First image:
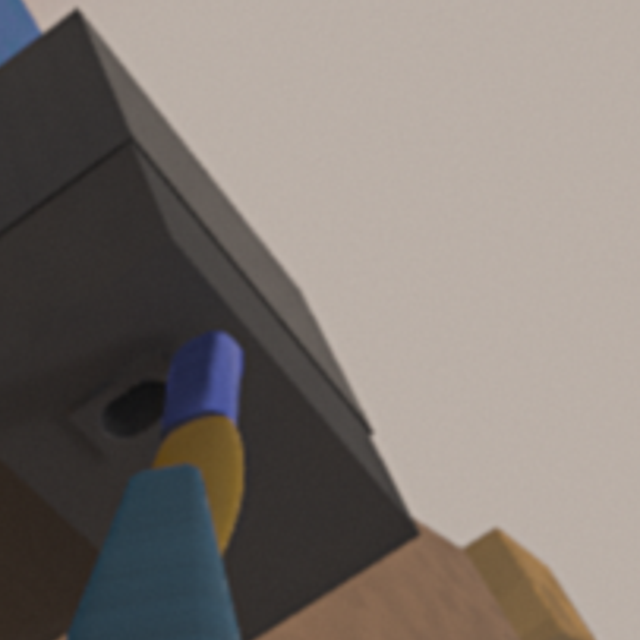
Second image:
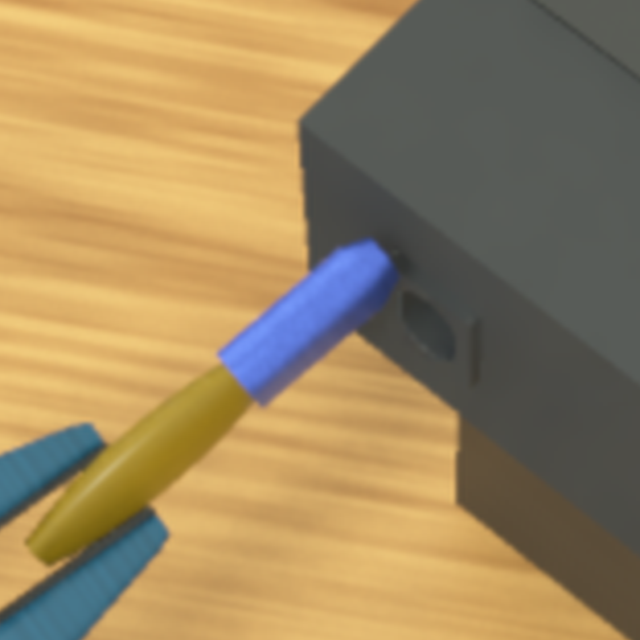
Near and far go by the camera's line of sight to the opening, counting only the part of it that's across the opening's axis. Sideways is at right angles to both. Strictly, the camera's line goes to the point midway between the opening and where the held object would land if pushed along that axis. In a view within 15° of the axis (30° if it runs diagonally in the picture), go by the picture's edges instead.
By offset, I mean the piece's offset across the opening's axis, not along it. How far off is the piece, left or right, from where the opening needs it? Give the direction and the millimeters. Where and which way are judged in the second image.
6.6 mm left
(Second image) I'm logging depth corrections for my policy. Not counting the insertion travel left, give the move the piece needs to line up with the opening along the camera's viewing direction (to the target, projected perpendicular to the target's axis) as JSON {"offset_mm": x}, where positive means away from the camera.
{"offset_mm": 9.5}
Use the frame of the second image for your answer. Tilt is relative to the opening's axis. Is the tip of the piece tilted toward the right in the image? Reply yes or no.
yes
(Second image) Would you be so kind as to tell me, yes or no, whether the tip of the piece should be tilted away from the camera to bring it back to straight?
Yes
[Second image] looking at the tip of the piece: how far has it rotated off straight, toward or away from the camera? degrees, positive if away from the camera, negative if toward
-17°
